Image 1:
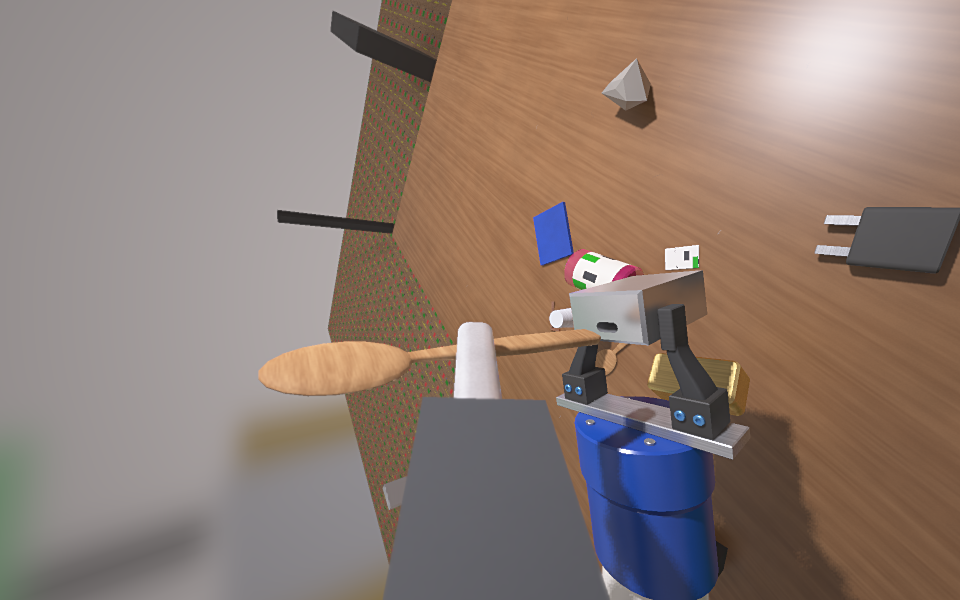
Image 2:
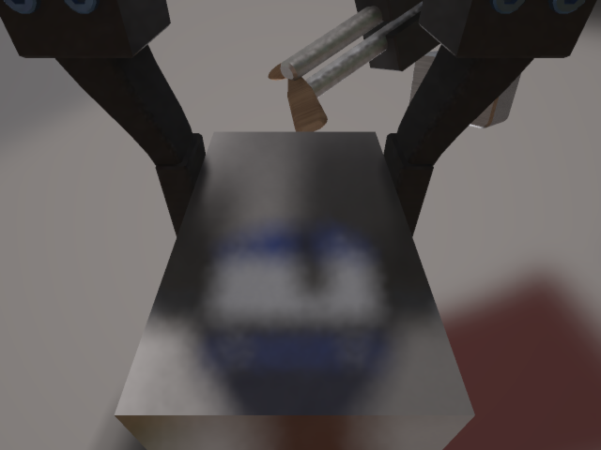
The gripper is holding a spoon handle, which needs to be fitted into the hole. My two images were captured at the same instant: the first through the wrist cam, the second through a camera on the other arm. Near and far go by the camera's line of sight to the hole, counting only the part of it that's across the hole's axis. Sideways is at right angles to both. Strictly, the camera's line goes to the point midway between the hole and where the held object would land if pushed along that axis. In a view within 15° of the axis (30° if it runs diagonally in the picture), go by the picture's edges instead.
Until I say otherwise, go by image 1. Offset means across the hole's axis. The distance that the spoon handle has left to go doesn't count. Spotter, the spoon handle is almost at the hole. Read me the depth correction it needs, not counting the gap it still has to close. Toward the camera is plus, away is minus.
-3.9 mm
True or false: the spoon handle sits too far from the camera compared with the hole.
False
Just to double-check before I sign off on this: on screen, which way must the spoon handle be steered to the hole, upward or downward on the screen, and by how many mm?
Upward, 1.8 mm
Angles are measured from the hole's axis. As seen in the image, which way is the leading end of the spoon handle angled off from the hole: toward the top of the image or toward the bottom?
bottom
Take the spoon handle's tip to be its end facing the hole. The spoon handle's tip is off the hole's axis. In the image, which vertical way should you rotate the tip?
Up
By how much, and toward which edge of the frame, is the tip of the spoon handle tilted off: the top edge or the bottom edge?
10° toward the bottom edge
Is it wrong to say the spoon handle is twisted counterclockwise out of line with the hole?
Yes
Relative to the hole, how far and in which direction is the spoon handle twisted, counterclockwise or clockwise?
It's twisted 21° clockwise.
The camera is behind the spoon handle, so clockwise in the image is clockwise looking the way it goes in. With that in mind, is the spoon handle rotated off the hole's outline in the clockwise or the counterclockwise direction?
It's rotated off in the clockwise direction.
